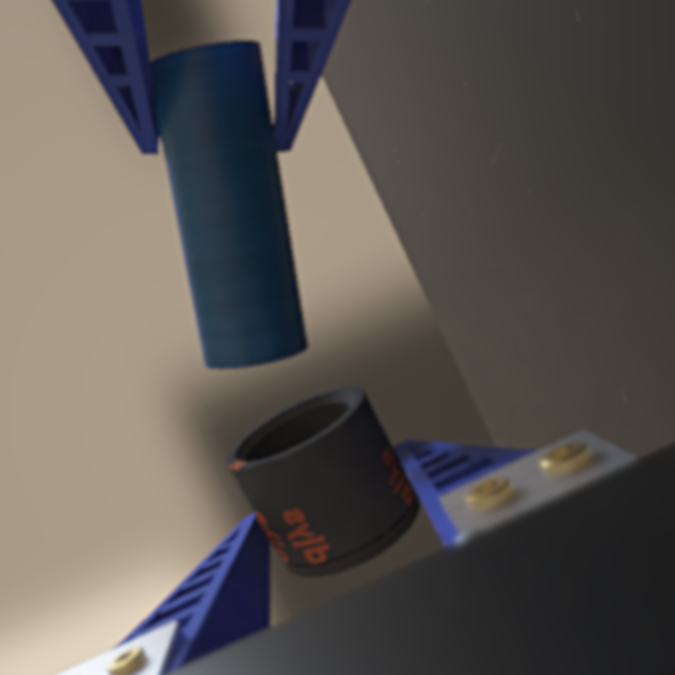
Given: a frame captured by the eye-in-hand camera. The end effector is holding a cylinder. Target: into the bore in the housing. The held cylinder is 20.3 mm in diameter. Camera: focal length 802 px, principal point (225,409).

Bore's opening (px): (293,425)
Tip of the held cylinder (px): (256,355)
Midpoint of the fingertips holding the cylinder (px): (216,139)
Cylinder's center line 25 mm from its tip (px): (233,223)
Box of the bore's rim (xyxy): [242, 395, 347, 457]
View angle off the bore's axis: 74 degrees
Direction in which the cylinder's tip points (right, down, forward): [0.18, 0.95, 0.25]
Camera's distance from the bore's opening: 15.7 cm
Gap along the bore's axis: 15.6 mm
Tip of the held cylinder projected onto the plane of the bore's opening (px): (293,424)
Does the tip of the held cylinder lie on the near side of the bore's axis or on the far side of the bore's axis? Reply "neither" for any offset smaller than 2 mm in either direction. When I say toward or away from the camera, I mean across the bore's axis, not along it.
neither
